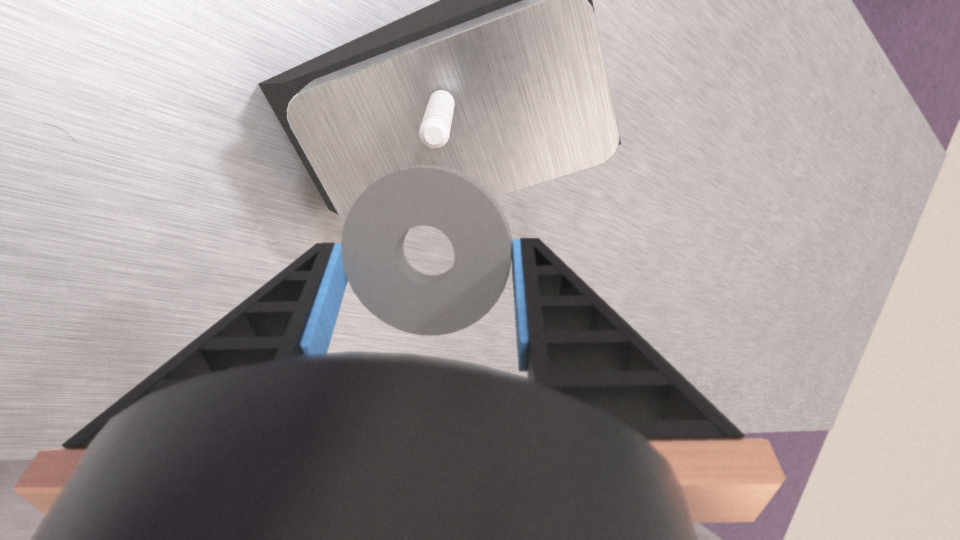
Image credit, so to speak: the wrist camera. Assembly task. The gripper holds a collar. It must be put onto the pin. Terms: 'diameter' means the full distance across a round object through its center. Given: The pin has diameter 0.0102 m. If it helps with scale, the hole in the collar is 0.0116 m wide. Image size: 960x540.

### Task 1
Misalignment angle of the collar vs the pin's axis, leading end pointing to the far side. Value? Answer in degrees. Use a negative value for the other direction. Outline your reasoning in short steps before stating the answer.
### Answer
Leading end at (431, 247)
10 mm back along its center line: (420, 259)
If it were straight, that would be at (426, 275)
The difference has a component of 12.2 px to the near side
At about 4.45 px/mm, that's 12.2 / 4.45 = 2.7 mm
Its rear end leans asin(2.7 / 10) = 16° that way, so its leading end points to the far side
=> 16

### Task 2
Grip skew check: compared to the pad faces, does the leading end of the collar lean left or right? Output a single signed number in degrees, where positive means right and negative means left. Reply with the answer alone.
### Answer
5

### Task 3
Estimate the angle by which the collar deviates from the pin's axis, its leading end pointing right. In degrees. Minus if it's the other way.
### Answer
10

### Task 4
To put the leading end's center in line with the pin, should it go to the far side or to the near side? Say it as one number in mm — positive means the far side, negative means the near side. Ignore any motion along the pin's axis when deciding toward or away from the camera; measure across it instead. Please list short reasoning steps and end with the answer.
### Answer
Leading end at (431, 247), pin at (433, 135)
Gap along the axis ≈ 77.6 mm
Pushed straight on, it lands at (451, 126)
Its miss has a component of 12.6 px to the near side
Scale that way ≈ 2.94 px/mm
Offset = 12.6 / 2.94 = 4.3 mm
=> 4.3

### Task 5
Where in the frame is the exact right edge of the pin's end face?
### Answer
(442, 137)

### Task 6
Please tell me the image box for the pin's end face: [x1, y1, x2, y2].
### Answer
[424, 126, 443, 144]

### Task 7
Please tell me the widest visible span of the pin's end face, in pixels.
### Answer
19 px

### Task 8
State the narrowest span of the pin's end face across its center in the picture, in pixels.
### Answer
18 px

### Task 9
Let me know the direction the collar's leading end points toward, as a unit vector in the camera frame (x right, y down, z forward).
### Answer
[0.11, -0.26, 0.96]

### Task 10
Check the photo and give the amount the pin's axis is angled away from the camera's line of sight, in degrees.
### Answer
20°

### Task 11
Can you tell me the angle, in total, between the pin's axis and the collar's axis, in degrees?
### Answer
19°
